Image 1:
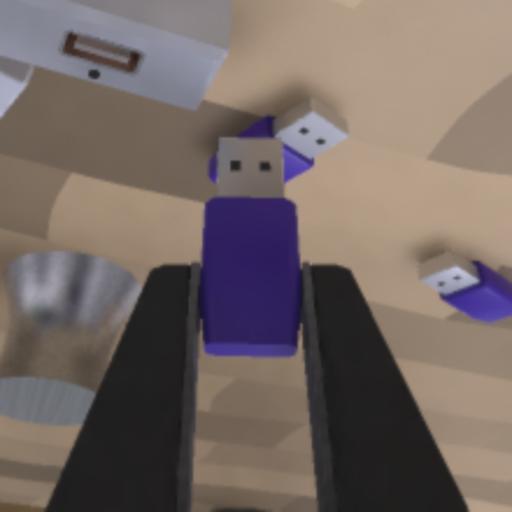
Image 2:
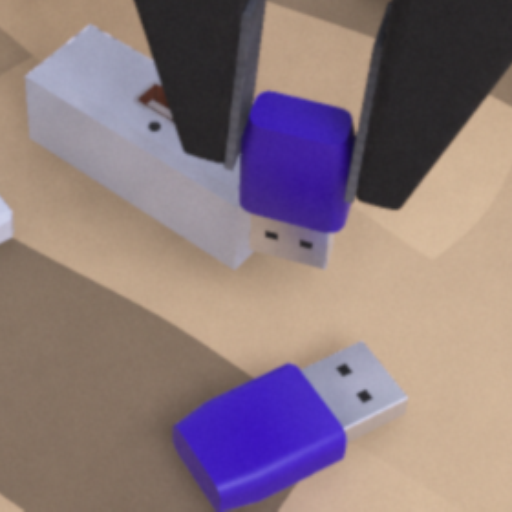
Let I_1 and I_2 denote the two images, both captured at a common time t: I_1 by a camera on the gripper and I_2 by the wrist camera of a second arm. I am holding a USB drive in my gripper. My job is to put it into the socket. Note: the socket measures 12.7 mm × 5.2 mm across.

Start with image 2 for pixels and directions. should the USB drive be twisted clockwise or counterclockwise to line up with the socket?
clockwise
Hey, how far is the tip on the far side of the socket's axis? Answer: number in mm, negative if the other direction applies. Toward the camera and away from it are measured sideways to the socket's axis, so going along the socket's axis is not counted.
-28.4
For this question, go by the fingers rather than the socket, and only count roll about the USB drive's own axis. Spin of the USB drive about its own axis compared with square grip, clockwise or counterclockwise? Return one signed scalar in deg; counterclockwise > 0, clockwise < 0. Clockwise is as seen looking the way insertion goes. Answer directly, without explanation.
0.2
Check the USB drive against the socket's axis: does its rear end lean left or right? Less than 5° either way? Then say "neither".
neither
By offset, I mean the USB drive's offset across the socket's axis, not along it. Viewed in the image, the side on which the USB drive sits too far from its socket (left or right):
Right
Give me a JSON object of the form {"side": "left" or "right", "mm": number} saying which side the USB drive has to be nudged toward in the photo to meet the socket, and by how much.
{"side": "left", "mm": 19.3}
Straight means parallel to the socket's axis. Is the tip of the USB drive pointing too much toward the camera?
No
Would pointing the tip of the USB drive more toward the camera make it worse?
No
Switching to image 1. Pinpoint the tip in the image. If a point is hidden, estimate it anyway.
(250, 143)
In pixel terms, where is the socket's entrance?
(101, 53)
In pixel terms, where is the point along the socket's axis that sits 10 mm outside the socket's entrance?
(87, 99)
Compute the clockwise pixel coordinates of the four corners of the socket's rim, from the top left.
(68, 31), (141, 53), (133, 73), (61, 52)
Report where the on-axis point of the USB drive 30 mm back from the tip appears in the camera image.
(250, 325)
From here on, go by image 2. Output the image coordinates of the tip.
(291, 248)
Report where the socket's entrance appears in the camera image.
(175, 109)
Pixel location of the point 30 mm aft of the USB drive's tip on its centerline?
(299, 131)
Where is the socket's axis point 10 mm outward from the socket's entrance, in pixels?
(175, 66)
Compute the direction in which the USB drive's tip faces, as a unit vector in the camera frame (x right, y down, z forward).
[0.07, 0.65, 0.76]
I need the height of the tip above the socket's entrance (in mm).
0.4 mm
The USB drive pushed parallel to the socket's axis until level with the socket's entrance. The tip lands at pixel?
(290, 250)
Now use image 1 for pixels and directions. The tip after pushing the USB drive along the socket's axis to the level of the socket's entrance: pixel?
(250, 141)
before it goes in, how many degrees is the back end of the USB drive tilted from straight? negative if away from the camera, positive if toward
-6.2°
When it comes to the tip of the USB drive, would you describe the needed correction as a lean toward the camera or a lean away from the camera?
Away
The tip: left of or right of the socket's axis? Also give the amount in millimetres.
right, 28.8 mm
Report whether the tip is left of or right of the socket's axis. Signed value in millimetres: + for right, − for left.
28.8
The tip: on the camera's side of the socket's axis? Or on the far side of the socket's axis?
far side
